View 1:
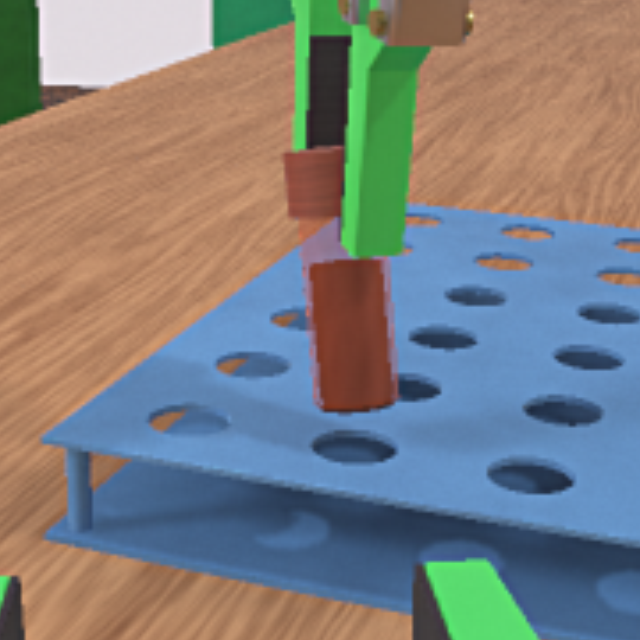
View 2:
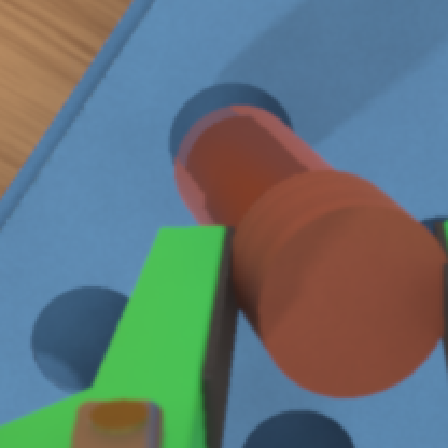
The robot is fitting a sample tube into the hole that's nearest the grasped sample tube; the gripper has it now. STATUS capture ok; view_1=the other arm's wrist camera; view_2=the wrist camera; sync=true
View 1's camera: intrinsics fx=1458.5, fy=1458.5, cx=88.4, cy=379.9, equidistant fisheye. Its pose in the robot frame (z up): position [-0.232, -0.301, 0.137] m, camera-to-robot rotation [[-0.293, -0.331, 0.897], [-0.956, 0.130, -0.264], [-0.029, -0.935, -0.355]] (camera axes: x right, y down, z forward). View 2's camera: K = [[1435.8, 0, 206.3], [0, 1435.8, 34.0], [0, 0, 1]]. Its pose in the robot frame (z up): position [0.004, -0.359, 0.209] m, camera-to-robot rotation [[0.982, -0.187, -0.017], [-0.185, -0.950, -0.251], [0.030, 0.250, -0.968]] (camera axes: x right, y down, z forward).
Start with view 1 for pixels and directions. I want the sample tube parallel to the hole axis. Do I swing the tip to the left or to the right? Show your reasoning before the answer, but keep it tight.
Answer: Tip at [357, 404]
30 mm back along its center line: [344, 250]
If it were straight, that would be at [362, 254]
The difference has a component of 18.3 px to the left
At about 5.3 px/mm, that's 18.3 / 5.3 = 3.5 mm
Its tail end leans asin(3.5 / 30) = 7° that way, so its tip points to the right
Final answer: Left
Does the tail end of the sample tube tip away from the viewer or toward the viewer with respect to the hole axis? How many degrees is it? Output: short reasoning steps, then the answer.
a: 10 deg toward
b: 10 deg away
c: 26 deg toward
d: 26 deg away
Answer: If it were straight, the sample tube would be seen about 68° from end-on
It's seen about 78° from end-on
Its tail end leans 78 - 68 = 10° away from the viewer, so its tip points toward the viewer
Final answer: b
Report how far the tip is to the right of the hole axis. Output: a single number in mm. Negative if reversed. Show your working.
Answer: Tip at [357, 404], hole at [354, 446]
Gap along the axis ≈ 8.8 mm
Pushed straight in, it lands at [355, 446]
Its miss has a component of 0.3 px to the right
Scale that way ≈ 5.1 px/mm
Offset = 0.3 / 5.1 = 0.1 mm
Final answer: 0.1
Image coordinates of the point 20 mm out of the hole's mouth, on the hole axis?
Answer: [358, 349]
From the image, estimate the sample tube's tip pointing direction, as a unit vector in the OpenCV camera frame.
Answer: [0.11, 0.98, 0.18]
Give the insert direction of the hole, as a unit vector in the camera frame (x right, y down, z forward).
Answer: [0.03, 0.93, 0.35]
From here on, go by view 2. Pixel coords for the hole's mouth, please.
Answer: [231, 143]
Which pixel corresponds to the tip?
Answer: [235, 165]
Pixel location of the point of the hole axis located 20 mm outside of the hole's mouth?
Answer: [239, 195]
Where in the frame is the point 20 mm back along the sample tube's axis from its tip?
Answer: [276, 211]
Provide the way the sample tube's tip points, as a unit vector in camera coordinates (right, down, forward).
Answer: [-0.22, -0.18, 0.96]
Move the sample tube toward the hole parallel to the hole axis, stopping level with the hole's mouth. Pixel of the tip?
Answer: [232, 143]
